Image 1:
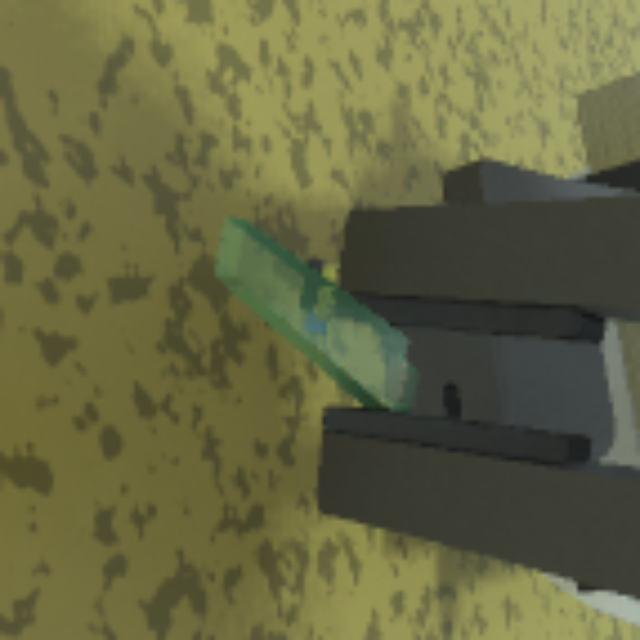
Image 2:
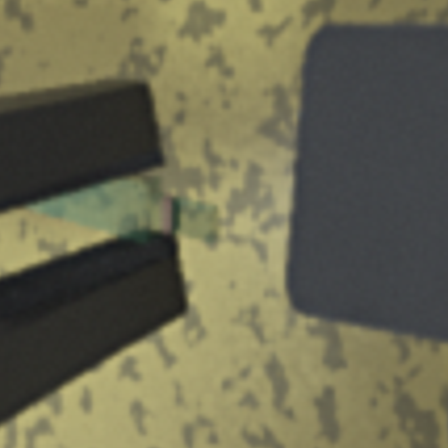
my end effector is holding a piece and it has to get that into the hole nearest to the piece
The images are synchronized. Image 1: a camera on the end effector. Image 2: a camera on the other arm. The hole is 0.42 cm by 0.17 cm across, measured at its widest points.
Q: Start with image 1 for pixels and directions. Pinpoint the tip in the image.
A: (408, 390)
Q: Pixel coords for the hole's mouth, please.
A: (451, 405)
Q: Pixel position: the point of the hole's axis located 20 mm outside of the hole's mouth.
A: (338, 398)
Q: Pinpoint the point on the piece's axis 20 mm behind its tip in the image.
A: (339, 334)
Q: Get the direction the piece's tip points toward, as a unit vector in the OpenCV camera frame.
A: [0.25, 0.15, 0.96]
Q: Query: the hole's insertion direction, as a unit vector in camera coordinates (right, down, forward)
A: [0.49, 0.00, 0.87]
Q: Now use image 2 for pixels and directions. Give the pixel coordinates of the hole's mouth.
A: (326, 244)
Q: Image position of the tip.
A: (215, 224)
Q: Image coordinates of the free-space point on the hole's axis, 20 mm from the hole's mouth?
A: (174, 222)
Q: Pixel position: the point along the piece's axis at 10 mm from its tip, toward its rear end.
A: (124, 203)
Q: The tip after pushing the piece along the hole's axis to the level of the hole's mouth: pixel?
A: (311, 237)
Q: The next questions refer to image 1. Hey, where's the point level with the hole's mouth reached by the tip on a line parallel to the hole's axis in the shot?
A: (469, 394)
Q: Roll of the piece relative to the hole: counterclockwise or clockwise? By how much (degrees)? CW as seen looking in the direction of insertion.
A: Can't tell exactly from this view: probably between 32° clockwise and 2° clockwise. A closer look or another angle would help.
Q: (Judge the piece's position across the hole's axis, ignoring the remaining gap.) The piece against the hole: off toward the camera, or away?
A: toward the camera
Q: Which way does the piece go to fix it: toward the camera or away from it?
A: Away from the camera, 1.9 mm.
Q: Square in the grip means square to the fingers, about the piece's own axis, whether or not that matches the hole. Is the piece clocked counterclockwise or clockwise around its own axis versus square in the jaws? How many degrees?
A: Hard to tell from this view: probably between 7° clockwise and 23° counterclockwise. A closer look or another angle would help.
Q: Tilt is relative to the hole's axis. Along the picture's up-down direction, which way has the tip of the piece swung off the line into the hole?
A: Downward
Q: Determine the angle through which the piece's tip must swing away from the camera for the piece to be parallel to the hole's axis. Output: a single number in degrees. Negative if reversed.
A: -15
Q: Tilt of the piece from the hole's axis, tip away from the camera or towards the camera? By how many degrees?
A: 15° away
